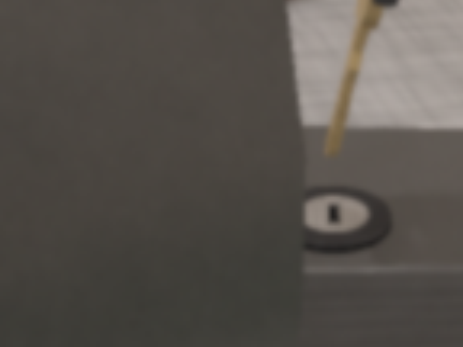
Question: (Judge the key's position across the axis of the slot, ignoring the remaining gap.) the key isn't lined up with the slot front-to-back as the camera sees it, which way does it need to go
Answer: forward, toward the camera
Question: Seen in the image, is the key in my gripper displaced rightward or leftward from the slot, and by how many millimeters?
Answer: Leftward, 1.1 mm
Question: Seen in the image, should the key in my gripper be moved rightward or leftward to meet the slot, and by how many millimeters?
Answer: Rightward, 1.1 mm
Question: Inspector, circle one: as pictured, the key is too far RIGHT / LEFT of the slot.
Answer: Left
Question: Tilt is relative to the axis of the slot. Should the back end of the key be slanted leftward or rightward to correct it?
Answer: It should be slanted leftward.
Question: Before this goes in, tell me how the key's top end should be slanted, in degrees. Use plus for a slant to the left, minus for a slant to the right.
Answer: +10.9°
